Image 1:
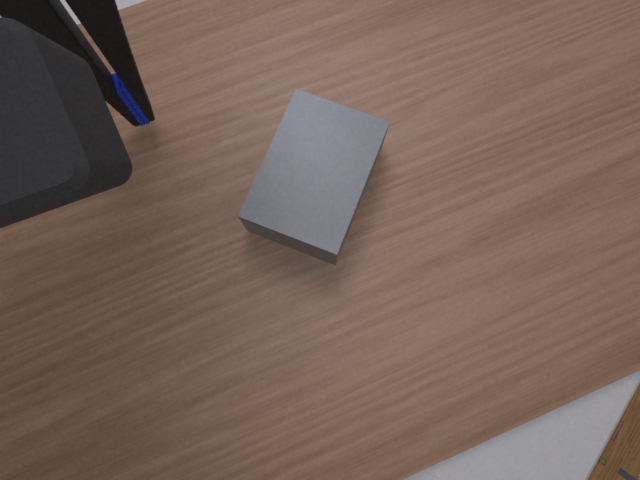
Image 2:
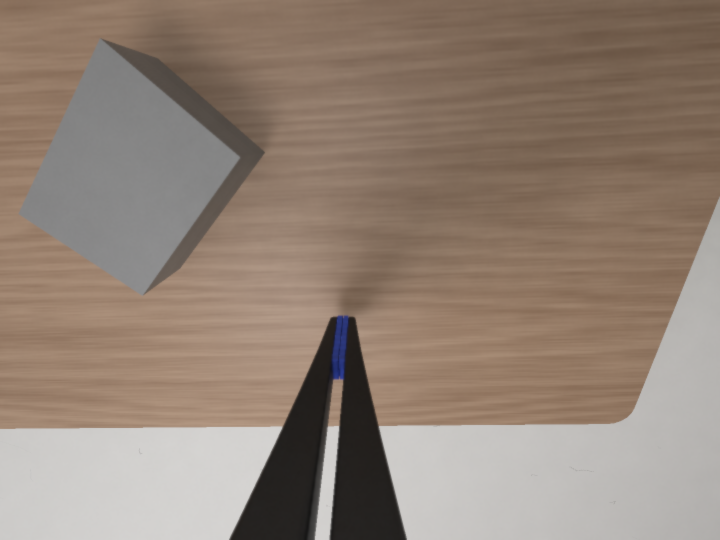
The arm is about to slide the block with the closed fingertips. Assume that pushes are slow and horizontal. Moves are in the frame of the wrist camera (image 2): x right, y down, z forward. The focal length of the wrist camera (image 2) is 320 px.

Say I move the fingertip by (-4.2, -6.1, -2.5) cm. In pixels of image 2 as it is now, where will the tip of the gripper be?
(211, 151)

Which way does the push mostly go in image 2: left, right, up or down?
up

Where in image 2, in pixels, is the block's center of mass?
(149, 181)

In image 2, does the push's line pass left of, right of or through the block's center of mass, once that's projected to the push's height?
Right of it

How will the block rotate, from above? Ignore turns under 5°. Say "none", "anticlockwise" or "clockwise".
anticlockwise
